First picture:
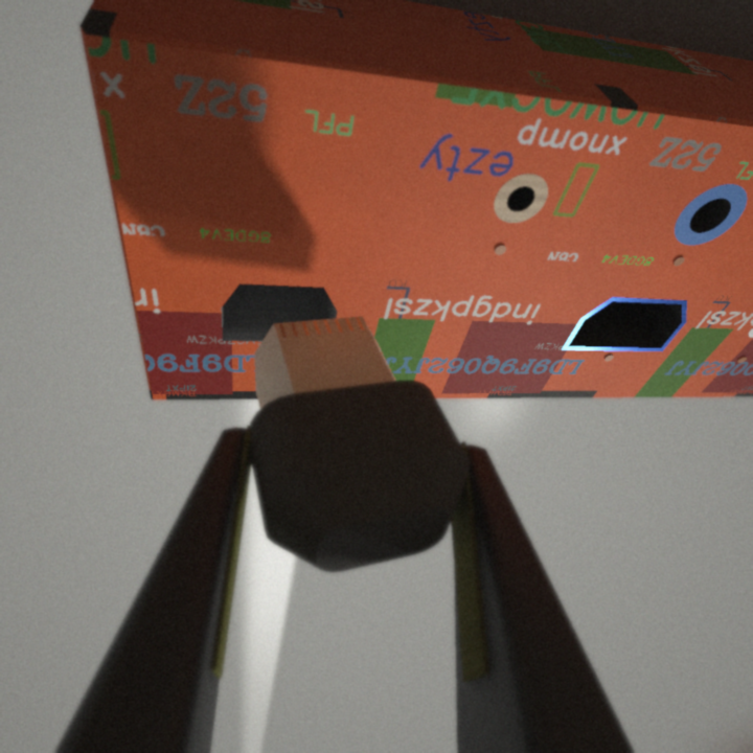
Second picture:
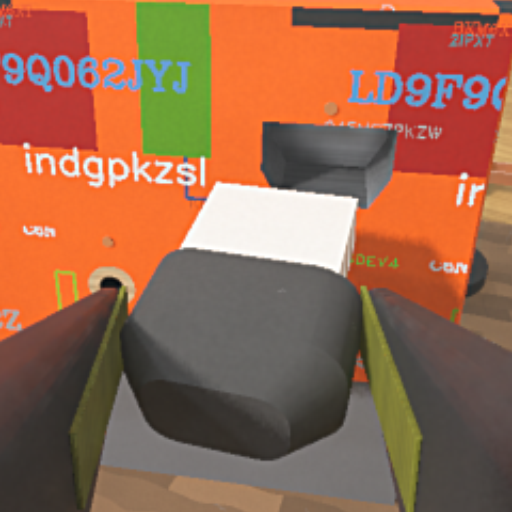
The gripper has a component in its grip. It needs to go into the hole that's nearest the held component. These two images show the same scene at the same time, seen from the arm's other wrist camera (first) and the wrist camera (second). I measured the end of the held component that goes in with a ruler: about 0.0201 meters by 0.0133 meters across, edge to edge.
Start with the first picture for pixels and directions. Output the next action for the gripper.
Tilt the component's back end 9° left and 7° away from the camera, pivoting on its tip. Shift the component 5.6 mm left and 3.6 mm away from the camera. Then guide it straight in.
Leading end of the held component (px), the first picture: (316, 352)
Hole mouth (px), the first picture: (280, 315)
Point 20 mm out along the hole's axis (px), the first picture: (285, 401)
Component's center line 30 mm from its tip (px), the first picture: (371, 501)
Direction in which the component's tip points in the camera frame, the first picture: [-0.30, -0.65, 0.69]
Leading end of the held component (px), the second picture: (285, 227)
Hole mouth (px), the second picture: (325, 166)
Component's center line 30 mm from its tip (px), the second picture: (228, 380)
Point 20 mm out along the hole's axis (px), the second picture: (321, 226)
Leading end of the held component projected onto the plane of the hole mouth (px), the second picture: (292, 188)
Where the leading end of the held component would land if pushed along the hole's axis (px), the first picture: (310, 298)
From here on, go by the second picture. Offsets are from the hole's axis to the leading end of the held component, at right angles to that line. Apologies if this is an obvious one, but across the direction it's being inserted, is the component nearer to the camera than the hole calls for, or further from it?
further
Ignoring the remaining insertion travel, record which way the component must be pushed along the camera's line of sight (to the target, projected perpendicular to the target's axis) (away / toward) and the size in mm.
Toward, 4.5 mm
